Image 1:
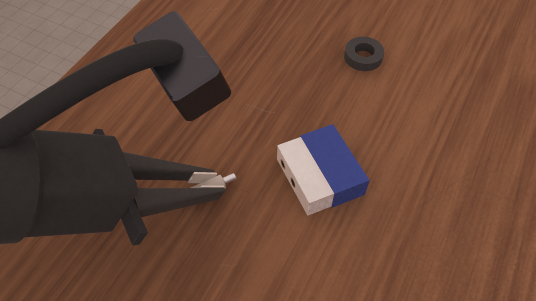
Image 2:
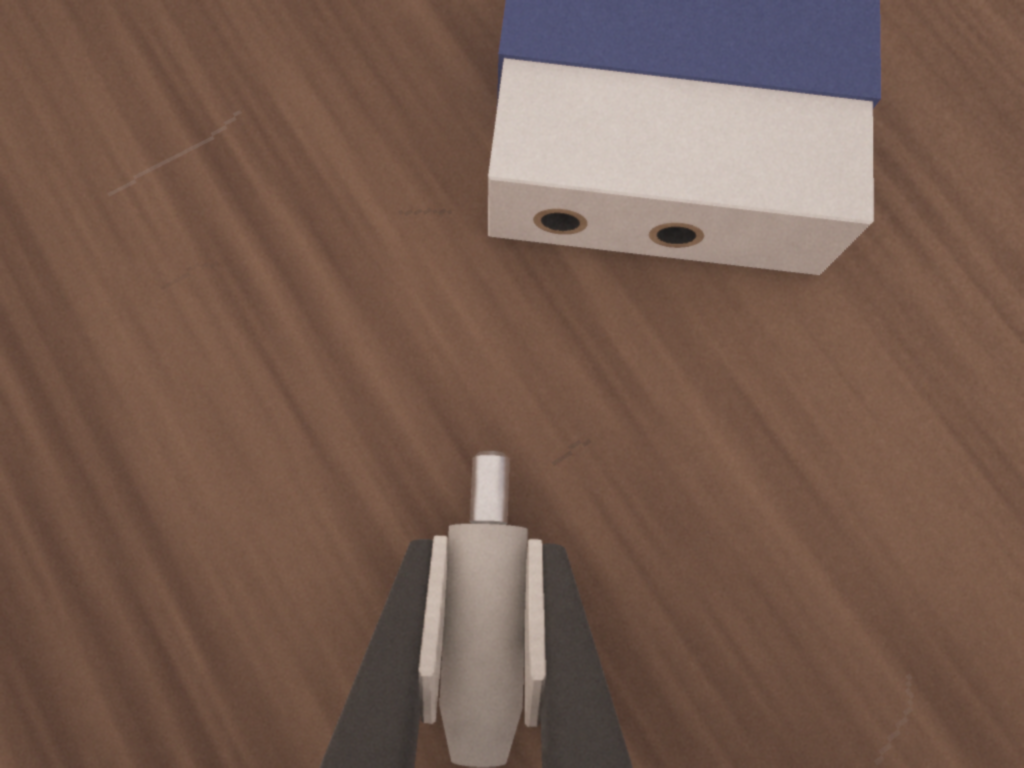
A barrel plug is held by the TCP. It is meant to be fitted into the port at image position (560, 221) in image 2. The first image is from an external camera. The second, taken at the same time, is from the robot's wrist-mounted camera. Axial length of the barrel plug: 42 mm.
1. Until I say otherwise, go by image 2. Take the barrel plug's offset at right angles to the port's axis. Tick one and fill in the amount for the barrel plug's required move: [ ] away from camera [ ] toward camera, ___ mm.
Toward camera, 2.7 mm
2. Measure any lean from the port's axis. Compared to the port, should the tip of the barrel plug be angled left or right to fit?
Right.
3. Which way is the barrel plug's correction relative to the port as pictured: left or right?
Right
